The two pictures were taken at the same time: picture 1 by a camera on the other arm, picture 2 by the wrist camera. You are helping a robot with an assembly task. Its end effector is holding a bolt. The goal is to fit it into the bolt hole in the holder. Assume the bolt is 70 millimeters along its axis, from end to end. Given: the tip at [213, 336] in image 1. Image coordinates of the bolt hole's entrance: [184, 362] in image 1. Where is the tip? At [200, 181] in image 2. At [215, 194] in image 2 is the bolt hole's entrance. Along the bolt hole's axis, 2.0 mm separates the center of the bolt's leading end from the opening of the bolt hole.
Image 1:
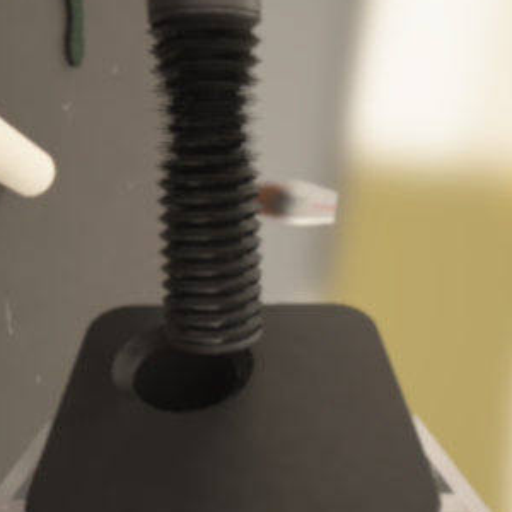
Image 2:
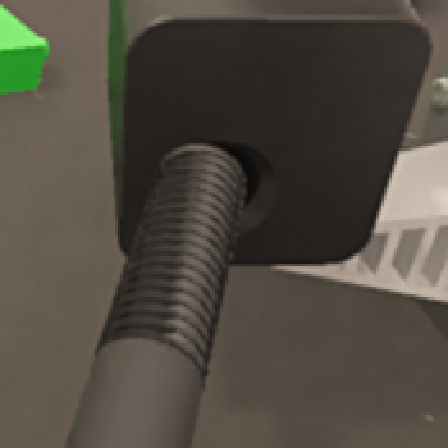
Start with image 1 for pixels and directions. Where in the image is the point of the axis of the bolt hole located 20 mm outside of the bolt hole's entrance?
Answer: [173, 206]
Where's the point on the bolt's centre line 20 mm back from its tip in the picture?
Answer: [208, 166]
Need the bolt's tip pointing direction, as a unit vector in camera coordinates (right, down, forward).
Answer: [0.02, 0.96, 0.29]
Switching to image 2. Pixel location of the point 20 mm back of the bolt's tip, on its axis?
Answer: [172, 283]
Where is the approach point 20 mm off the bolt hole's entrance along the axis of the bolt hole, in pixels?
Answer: [236, 296]
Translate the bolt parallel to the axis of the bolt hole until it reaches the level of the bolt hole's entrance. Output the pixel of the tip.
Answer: [199, 172]
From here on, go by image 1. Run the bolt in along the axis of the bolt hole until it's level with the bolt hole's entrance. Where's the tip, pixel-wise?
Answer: [214, 348]
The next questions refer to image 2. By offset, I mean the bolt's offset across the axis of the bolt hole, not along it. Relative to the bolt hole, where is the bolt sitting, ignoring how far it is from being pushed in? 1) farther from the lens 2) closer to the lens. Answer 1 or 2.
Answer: 2
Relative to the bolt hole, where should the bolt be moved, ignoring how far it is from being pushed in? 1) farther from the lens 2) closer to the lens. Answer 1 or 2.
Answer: 1
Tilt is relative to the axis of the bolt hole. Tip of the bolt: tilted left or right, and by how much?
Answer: Right by 15.0°
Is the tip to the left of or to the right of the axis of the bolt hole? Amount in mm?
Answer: 2 mm left
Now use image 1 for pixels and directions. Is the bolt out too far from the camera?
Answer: Yes
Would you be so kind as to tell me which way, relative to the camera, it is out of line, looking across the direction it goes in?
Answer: Away from the camera
